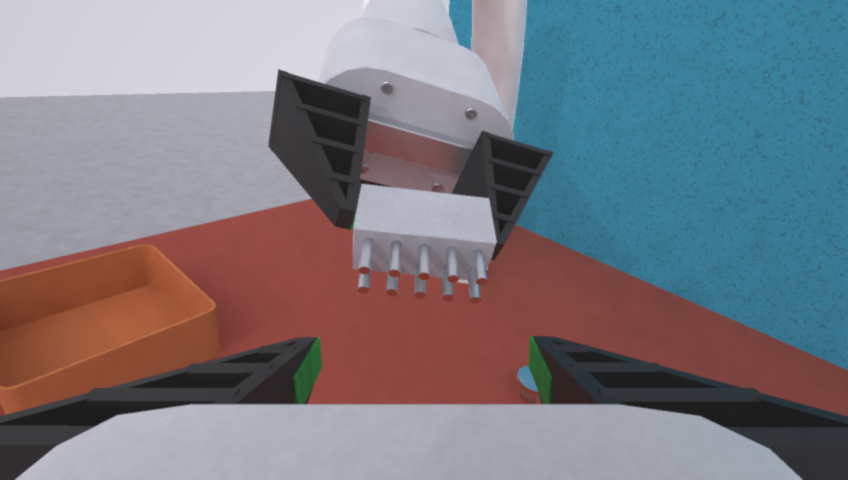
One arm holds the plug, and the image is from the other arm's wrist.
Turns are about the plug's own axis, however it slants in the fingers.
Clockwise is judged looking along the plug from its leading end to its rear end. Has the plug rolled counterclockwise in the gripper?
Yes
